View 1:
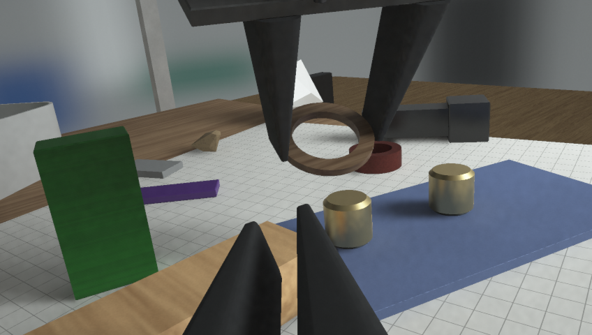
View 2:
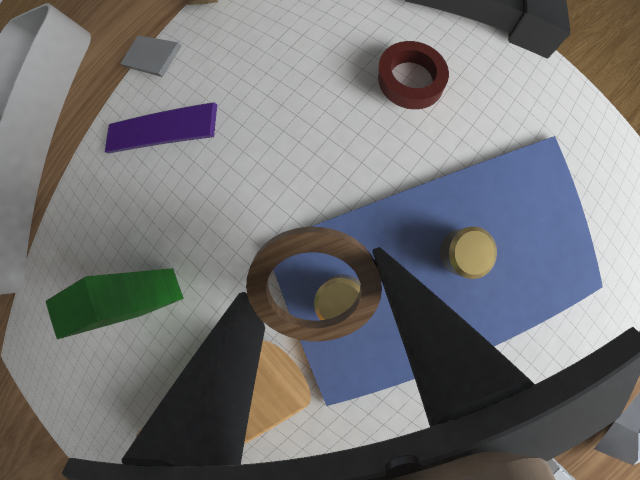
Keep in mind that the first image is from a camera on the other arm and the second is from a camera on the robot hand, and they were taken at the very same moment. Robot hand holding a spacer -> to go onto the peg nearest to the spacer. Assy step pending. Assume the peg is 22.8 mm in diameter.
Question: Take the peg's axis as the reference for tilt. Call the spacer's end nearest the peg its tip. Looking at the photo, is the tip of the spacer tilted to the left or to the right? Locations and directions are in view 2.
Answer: To the left.
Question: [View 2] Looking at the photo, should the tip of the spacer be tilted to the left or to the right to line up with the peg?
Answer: To the right.
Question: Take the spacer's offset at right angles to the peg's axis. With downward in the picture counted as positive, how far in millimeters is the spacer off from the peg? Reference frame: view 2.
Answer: -10.9 mm
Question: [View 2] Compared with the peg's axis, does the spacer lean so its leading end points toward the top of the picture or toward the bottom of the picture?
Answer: up
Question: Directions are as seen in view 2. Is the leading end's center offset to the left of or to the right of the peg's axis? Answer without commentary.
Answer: left
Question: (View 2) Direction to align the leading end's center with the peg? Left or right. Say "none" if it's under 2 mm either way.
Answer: right
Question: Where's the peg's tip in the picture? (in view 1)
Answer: [346, 197]
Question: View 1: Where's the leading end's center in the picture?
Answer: [324, 140]
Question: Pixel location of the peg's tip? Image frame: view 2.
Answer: [340, 304]
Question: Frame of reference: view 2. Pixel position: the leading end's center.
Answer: [314, 286]
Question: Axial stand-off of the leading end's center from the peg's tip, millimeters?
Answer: 25.6 mm
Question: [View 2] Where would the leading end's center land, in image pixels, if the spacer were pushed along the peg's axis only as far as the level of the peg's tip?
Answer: [323, 279]
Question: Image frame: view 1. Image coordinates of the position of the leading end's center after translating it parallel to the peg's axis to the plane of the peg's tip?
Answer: [328, 190]
